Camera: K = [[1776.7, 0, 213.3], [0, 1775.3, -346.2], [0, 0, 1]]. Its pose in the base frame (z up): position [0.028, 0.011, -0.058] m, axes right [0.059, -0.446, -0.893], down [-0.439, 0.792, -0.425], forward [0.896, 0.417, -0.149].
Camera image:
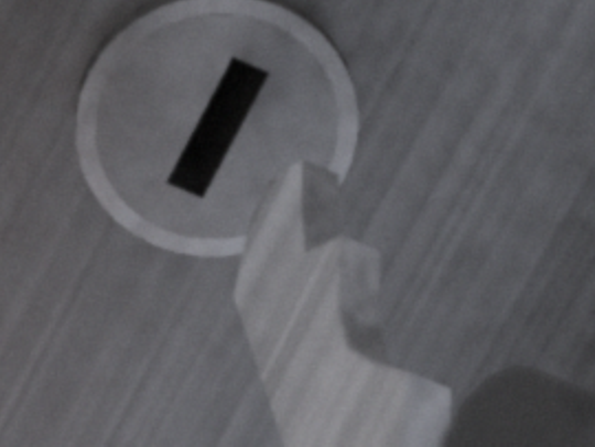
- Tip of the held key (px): [276, 208]
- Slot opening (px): [217, 127]
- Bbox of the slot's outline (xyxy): [165, 55, 270, 198]
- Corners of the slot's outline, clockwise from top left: [232, 55], [270, 72], [202, 198], [165, 182]
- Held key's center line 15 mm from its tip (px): [334, 346]
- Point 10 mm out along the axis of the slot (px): [229, 212]
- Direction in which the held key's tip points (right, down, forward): [-0.15, -0.14, 0.98]
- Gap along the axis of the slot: 7.3 mm
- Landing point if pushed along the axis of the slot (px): [264, 147]
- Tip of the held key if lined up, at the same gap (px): [226, 188]

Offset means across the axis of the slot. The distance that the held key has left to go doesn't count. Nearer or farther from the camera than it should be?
farther

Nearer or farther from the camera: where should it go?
nearer

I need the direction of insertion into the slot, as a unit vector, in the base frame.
[0.96, 0.27, 0.00]

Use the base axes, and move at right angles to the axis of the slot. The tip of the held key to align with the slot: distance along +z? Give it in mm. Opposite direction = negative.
+3.2

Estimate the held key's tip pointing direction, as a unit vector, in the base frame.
[0.93, 0.37, 0.05]

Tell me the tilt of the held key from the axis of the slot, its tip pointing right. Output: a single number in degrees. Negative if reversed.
-6

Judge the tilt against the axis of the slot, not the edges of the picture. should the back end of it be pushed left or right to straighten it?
left

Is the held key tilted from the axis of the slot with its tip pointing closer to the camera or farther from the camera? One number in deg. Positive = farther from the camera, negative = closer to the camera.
+3

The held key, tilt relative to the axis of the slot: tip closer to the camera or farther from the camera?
Farther

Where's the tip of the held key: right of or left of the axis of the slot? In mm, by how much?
2.6 mm right

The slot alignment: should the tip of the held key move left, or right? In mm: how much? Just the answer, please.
2.6 mm left

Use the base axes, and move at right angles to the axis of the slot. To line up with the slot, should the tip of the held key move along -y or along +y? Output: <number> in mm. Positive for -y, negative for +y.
-0.1
